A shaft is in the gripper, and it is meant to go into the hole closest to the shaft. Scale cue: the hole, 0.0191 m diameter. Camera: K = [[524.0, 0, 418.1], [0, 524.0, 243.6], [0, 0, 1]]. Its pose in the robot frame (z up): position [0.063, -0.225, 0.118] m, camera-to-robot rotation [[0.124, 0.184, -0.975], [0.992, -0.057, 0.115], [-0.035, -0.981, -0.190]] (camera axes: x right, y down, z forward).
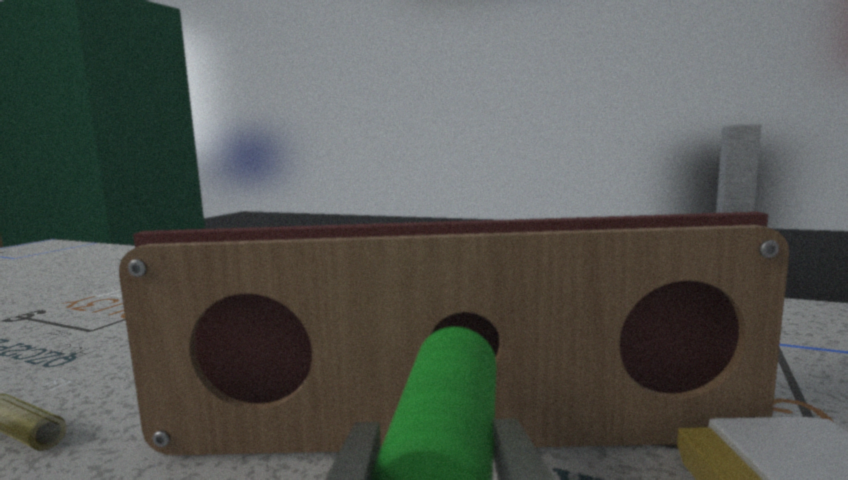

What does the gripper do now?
Swing the shaft's rear end 8° to the right, pivoting on its tip. Shift the shaft 3 mm to the right and 1 mm away from the viewer. Then push it straight in.
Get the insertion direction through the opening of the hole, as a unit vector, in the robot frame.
[-0.99, 0.14, 0.00]
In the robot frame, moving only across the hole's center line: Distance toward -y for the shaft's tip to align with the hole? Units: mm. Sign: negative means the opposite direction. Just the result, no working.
-3
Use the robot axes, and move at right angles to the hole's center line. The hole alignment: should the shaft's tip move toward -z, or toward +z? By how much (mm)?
-z, 1 mm
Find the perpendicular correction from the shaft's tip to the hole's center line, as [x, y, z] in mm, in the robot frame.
[0.4, 2.6, -0.6]
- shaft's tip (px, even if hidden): [456, 362]
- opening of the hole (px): [464, 346]
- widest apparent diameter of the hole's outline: 73 px
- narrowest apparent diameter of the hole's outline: 68 px
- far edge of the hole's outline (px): [469, 380]
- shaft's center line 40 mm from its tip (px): [436, 462]
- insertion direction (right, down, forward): [0.02, -0.19, 0.98]
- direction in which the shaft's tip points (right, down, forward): [0.16, -0.20, 0.97]
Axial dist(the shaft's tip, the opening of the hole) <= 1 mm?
no
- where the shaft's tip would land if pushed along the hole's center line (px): [454, 345]
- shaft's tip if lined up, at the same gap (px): [467, 364]
